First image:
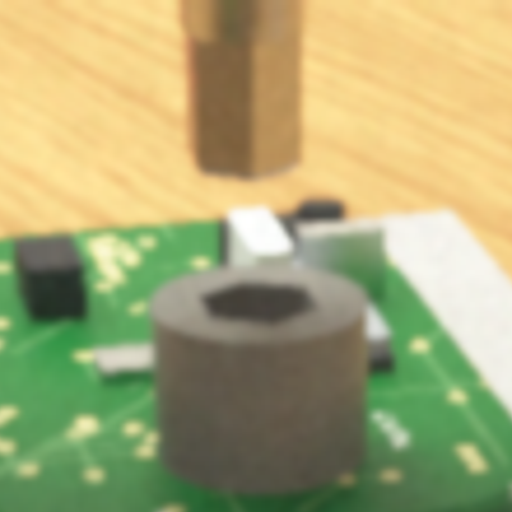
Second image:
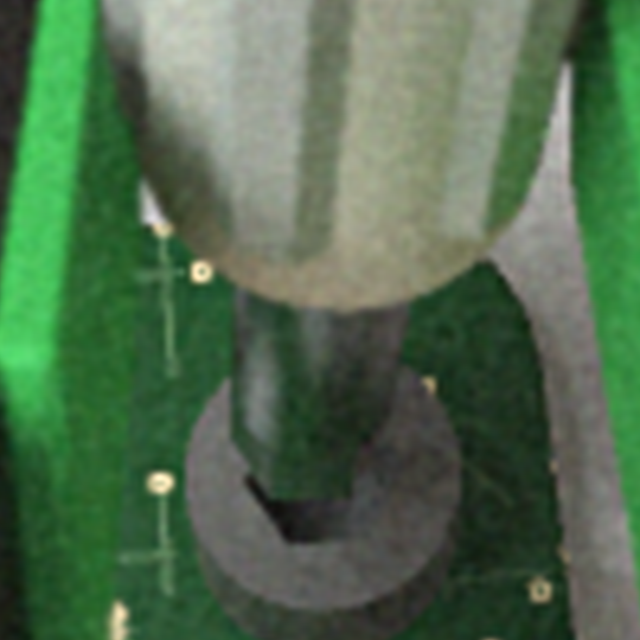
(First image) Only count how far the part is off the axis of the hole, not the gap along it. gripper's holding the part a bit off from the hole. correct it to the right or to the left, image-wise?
to the right
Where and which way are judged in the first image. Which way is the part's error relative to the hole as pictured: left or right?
Left
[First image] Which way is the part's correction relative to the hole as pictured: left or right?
Right
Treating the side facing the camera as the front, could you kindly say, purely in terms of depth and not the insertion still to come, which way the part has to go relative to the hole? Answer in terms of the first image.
Toward the front
